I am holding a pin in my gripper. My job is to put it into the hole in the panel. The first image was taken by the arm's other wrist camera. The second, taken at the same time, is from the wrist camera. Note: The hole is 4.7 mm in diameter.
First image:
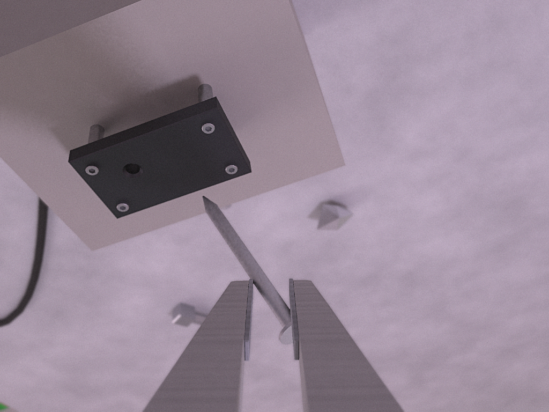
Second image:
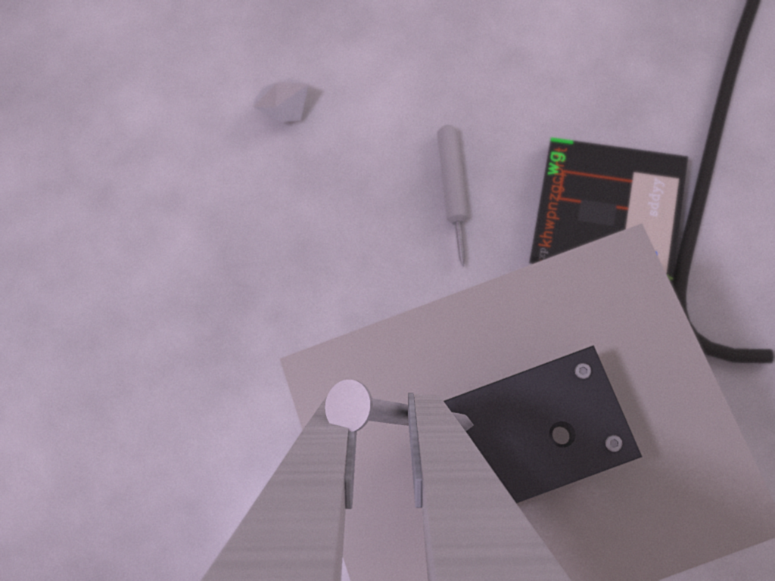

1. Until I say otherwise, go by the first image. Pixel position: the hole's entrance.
(132, 170)
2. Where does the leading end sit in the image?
(203, 196)
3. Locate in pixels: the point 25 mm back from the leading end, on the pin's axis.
(238, 247)
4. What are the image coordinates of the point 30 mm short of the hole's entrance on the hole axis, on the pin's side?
(129, 239)
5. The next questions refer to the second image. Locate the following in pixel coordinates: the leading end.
(472, 424)
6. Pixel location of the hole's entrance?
(562, 434)
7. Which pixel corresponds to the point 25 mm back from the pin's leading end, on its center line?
(427, 418)
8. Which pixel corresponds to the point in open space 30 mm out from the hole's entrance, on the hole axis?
(574, 423)
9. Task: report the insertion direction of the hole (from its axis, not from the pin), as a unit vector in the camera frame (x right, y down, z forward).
[0.11, 0.25, 0.96]
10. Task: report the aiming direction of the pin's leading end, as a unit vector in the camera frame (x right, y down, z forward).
[0.47, 0.20, 0.86]
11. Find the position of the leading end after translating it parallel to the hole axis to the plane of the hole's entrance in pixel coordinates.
(472, 429)
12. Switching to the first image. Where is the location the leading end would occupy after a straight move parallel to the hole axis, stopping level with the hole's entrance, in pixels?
(201, 168)
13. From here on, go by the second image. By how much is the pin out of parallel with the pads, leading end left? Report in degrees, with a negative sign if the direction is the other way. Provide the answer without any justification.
-28.9
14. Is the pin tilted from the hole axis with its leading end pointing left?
no
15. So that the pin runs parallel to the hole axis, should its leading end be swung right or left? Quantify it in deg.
21.9 deg left
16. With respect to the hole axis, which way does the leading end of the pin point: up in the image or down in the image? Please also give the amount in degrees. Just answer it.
1.1 deg up
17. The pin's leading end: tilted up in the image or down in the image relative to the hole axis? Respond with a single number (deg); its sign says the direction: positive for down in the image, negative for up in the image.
-1.1
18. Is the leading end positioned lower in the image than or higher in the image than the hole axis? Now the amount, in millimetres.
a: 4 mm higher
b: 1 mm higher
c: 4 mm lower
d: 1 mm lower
b
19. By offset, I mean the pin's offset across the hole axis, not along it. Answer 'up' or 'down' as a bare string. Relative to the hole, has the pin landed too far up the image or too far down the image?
up
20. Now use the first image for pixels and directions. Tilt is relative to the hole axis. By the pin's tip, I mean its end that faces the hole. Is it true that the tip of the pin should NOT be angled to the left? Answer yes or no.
yes
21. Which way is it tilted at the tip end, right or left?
left
